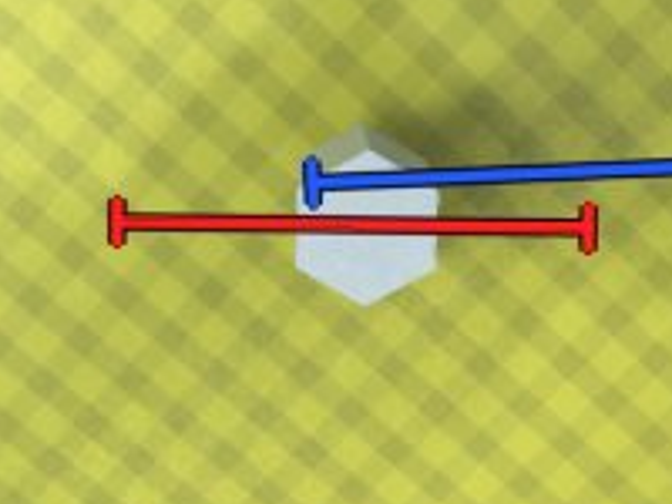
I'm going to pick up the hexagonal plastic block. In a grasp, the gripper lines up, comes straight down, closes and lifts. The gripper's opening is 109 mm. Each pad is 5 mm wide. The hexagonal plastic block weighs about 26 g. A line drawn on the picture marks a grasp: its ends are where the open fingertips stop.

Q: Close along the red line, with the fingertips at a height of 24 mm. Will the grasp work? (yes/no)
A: yes
